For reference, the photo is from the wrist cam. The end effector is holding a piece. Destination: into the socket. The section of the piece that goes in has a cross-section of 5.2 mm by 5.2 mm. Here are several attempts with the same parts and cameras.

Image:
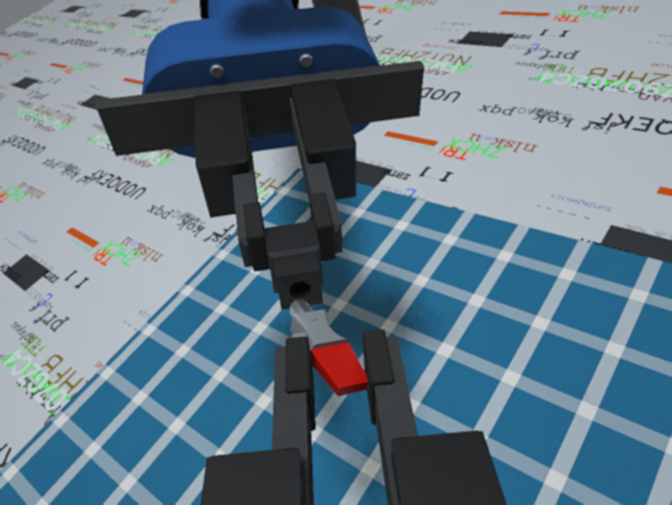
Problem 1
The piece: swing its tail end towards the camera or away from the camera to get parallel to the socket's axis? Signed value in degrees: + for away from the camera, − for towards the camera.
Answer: 0

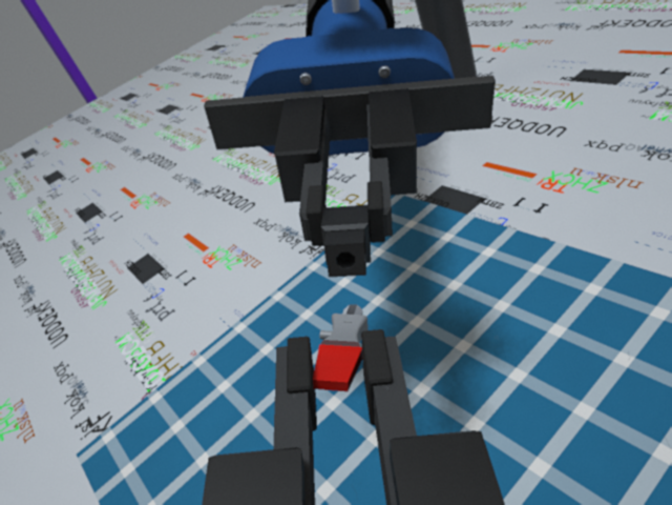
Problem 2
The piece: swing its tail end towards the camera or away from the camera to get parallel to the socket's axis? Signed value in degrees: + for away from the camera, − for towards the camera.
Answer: 7

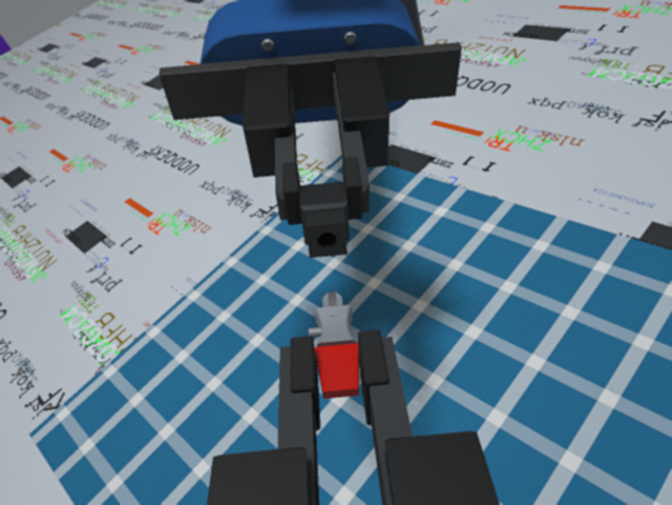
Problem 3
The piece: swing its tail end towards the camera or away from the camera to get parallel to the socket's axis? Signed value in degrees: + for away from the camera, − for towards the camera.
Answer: 0
